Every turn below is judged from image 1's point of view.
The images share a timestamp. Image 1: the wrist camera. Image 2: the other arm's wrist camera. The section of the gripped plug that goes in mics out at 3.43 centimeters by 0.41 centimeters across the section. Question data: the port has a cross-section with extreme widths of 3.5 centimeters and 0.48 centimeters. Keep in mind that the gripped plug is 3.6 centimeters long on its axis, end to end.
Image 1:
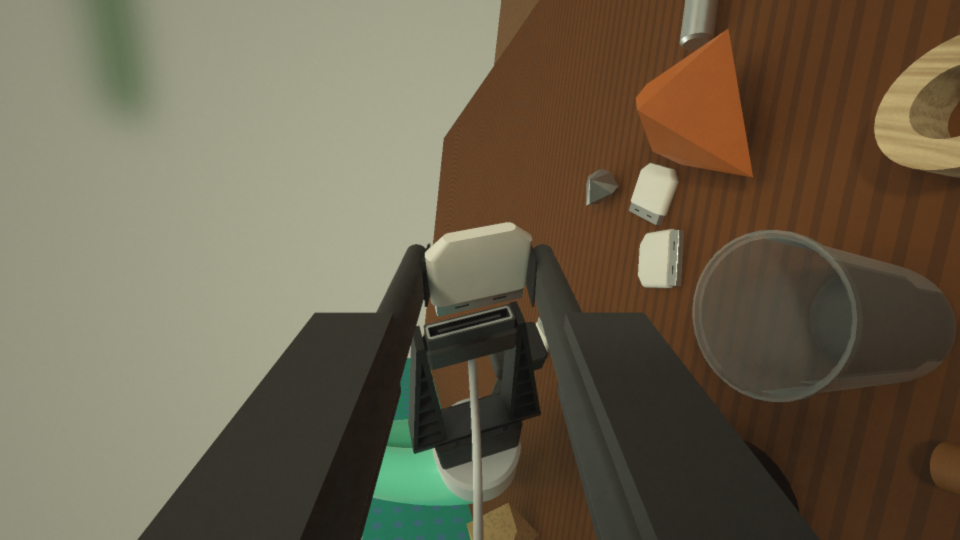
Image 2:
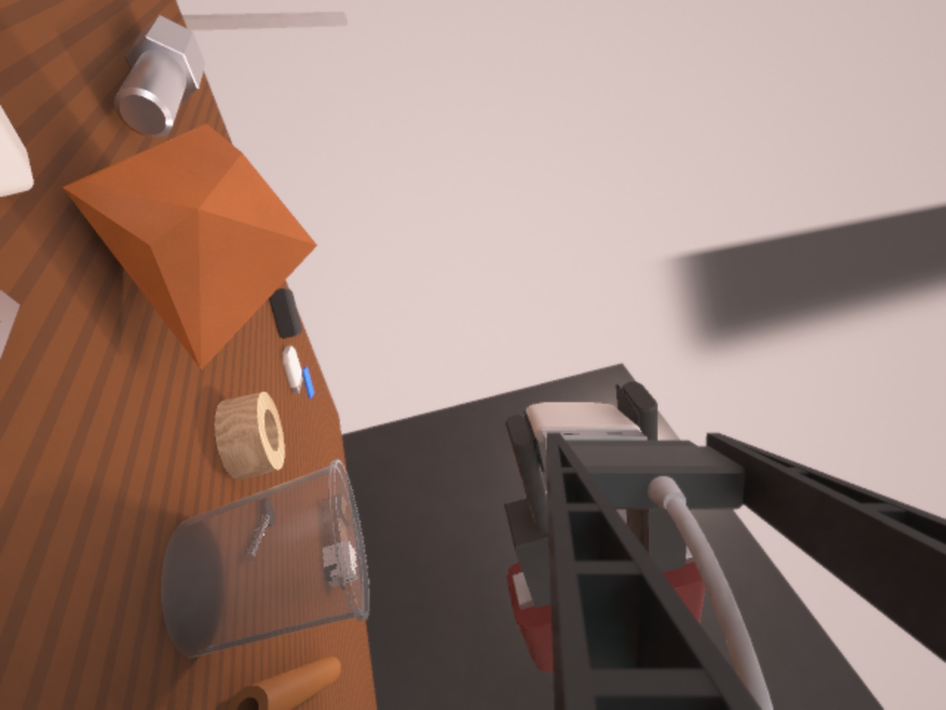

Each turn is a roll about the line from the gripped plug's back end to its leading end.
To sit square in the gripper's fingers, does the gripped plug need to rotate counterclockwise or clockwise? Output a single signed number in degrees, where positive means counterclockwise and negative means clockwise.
-17
